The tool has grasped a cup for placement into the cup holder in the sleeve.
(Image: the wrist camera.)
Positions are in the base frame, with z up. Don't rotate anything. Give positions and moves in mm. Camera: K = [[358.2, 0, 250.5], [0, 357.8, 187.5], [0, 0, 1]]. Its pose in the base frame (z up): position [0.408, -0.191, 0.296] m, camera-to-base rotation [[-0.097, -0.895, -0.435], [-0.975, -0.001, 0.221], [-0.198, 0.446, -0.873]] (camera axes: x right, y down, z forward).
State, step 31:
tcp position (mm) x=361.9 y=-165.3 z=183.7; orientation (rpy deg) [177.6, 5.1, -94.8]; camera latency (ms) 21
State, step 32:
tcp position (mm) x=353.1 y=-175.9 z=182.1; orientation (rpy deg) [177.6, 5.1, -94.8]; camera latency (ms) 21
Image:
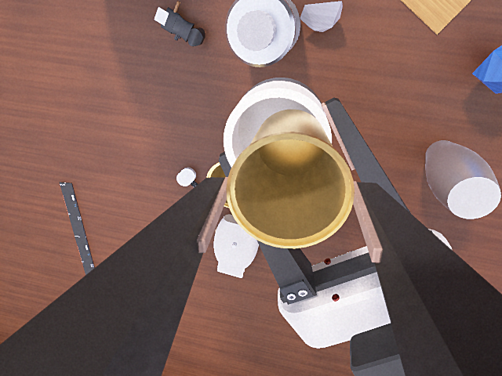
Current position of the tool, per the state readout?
x=353.1 y=-175.9 z=182.1
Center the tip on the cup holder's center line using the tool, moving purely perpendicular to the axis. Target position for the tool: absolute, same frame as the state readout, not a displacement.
x=353.3 y=-169.3 z=182.7
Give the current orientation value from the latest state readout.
[177.6, 5.1, -94.8]
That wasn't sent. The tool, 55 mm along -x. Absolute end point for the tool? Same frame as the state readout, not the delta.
x=298.1 y=-175.9 z=182.1
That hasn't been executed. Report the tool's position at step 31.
x=361.9 y=-165.3 z=183.7
